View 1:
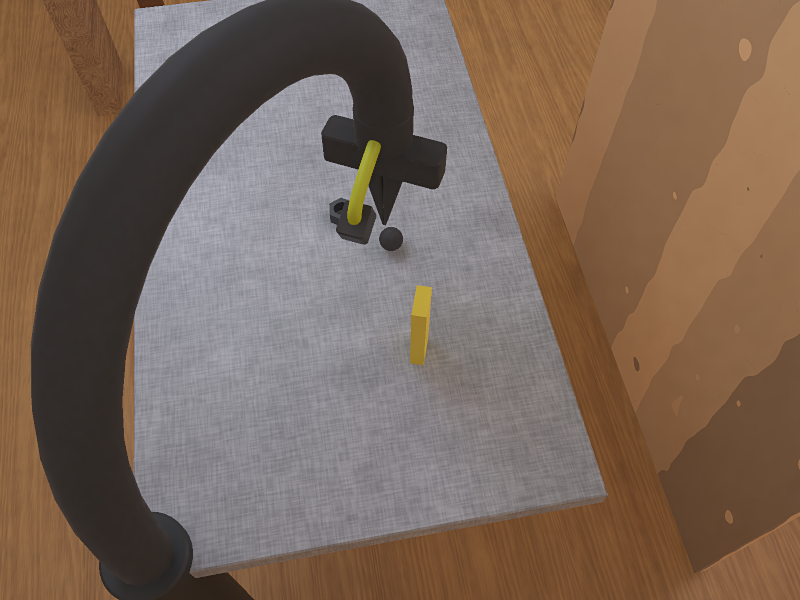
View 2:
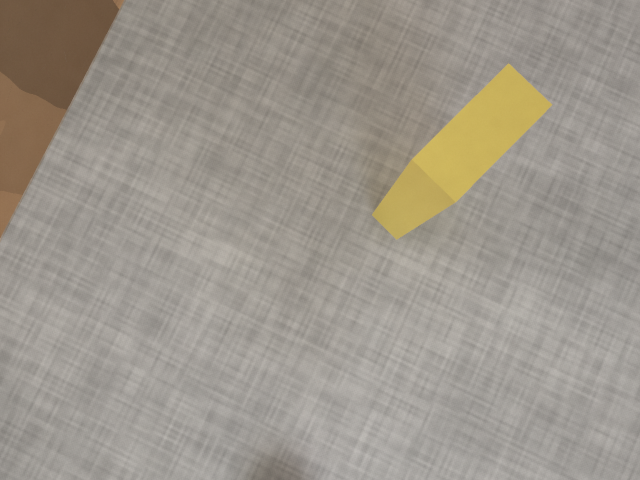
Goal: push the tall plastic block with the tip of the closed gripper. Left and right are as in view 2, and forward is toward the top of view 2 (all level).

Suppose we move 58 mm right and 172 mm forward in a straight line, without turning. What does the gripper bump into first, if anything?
The tall plastic block
